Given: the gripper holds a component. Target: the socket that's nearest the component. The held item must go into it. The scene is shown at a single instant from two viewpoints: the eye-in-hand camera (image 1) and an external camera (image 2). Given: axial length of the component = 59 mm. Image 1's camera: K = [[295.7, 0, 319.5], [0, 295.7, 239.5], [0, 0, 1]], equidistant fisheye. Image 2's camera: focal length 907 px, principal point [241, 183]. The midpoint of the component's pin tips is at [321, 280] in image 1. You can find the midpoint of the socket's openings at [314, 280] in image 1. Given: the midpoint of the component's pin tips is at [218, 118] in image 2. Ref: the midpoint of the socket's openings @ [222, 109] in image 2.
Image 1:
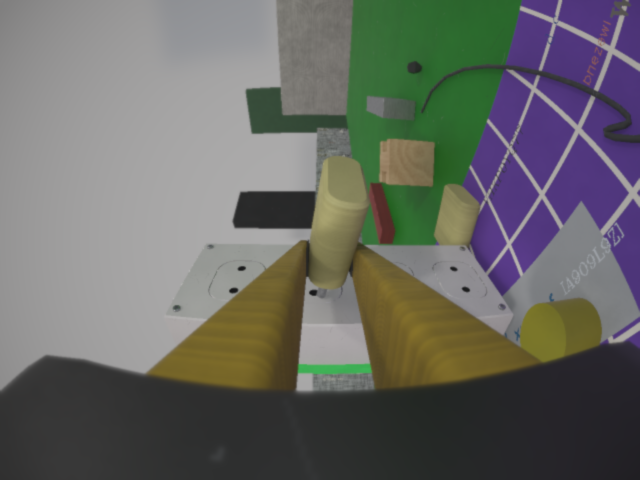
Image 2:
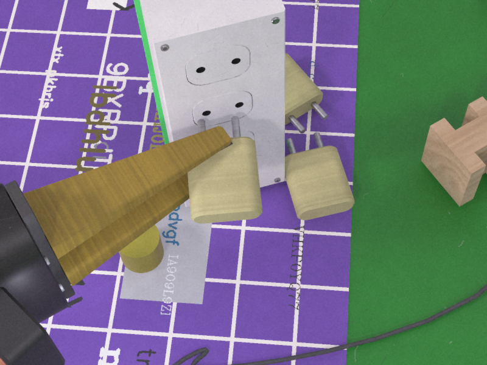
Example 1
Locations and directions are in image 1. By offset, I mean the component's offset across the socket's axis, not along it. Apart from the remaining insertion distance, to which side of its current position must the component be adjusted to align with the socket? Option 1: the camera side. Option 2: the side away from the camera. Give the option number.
2
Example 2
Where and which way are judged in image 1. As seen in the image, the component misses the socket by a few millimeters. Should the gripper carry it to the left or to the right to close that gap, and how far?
To the left, 3.5 mm
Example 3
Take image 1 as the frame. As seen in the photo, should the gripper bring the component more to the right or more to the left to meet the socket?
It should bring it more to the left.
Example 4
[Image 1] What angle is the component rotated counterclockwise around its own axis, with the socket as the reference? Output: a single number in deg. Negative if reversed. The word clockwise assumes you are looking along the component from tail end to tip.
0
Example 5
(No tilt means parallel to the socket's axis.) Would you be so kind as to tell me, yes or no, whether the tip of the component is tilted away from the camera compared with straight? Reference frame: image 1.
Yes
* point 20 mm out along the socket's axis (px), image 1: [314, 247]
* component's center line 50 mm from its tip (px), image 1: [341, 195]
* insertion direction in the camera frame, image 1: [-0.01, 0.86, 0.50]
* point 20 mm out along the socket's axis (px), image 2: [232, 138]
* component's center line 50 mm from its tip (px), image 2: [225, 202]
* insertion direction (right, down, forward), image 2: [-0.27, -0.83, 0.48]
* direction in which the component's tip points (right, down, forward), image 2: [-0.09, -0.93, 0.36]
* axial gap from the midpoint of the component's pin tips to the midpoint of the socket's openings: 3.3 mm
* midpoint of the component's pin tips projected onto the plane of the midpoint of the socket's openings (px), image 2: [216, 114]
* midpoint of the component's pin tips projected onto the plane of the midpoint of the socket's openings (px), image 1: [321, 285]
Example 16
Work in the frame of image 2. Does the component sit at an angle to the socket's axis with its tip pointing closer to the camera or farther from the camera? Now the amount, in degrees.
closer, 7°
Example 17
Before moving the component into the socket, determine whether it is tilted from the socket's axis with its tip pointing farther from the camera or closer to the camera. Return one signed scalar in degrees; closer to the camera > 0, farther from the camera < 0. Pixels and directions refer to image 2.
7
